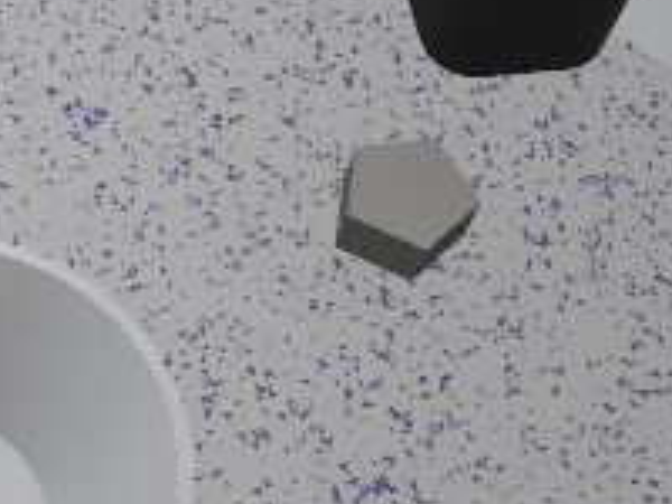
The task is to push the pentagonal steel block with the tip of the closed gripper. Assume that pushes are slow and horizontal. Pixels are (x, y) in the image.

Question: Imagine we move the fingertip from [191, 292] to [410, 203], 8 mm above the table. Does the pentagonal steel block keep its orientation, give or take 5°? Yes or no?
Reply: Yes
